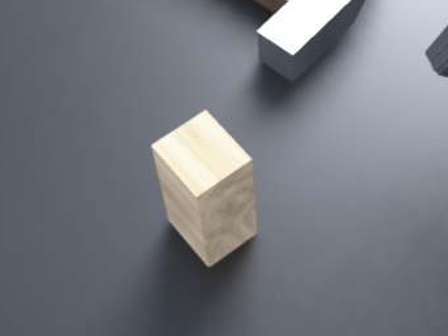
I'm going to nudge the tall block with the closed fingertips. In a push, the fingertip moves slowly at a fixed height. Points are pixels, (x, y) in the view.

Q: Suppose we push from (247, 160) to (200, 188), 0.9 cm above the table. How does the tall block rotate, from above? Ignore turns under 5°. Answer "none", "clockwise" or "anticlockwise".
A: anticlockwise
